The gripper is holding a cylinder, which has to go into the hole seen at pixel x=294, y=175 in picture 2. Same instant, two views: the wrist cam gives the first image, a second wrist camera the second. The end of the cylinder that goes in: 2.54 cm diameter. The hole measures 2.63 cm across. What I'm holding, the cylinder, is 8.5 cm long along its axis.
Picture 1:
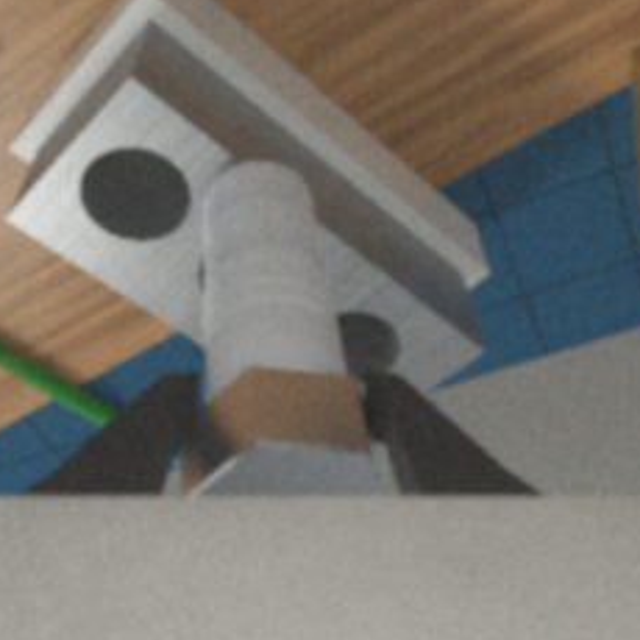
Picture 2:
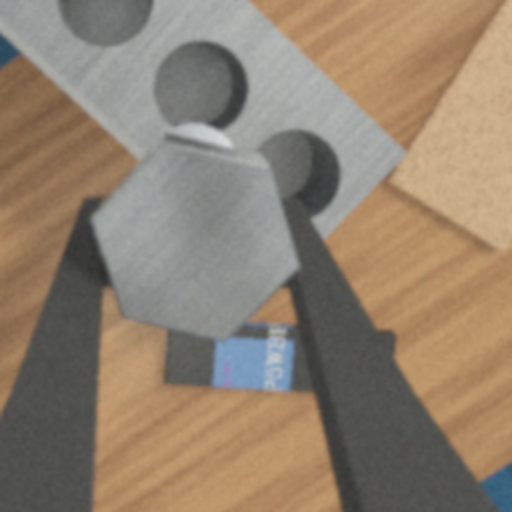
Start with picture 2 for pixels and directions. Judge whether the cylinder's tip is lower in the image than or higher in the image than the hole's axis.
Higher
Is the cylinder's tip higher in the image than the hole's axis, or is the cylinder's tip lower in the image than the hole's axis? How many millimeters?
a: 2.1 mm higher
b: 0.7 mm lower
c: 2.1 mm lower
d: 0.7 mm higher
a
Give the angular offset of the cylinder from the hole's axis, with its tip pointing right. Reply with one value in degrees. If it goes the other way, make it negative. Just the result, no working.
4.7
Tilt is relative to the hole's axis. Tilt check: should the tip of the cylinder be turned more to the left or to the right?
left
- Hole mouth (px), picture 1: (135, 196)
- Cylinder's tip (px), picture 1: (257, 208)
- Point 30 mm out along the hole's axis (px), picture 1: (115, 275)
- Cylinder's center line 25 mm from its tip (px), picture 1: (265, 273)
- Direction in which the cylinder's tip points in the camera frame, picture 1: [-0.08, -0.59, 0.80]
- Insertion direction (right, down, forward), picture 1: [0.00, -0.59, 0.80]
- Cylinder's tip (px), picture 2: (192, 169)
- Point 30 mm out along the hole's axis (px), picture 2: (322, 194)
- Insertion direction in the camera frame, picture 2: [-0.01, -0.10, 1.00]
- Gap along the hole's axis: 2.2 mm
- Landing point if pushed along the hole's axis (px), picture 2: (191, 168)
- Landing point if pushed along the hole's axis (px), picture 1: (258, 203)
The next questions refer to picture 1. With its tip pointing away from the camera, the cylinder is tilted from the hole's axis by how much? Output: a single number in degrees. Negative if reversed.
0.9
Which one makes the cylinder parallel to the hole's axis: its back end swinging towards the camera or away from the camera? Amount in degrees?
0.9 degrees away
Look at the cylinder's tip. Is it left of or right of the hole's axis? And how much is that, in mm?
28.6 mm right
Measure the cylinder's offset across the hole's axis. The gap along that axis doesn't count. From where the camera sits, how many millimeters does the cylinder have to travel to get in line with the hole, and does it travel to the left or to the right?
28.6 mm, to the left
